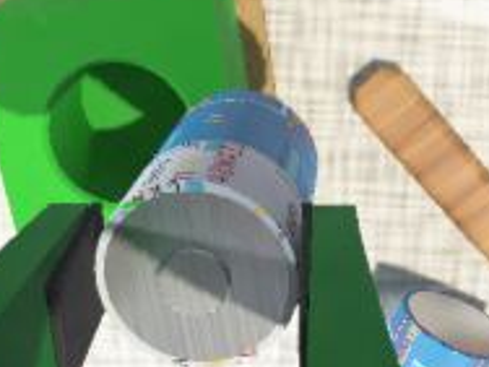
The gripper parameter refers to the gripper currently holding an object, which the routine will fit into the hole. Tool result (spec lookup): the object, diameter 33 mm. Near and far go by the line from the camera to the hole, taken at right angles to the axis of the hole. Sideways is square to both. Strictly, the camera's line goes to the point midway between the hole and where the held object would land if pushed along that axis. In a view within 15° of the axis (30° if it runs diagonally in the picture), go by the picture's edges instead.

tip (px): [243, 163]
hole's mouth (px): [118, 136]
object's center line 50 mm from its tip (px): [206, 252]
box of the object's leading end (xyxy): [169, 89, 318, 232]
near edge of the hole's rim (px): [145, 70]
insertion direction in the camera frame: [0.00, -0.34, 0.94]
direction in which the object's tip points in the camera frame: [0.04, -0.29, 0.96]
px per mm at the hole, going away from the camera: 4.2
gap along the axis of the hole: 2 mm
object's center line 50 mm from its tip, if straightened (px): [219, 267]
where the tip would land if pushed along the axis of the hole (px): [243, 159]
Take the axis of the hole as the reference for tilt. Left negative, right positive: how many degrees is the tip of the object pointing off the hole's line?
4°
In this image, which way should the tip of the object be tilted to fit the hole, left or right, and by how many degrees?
Left, 4 degrees
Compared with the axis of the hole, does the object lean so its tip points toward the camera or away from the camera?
away
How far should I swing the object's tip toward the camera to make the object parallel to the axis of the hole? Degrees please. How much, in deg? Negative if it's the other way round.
2
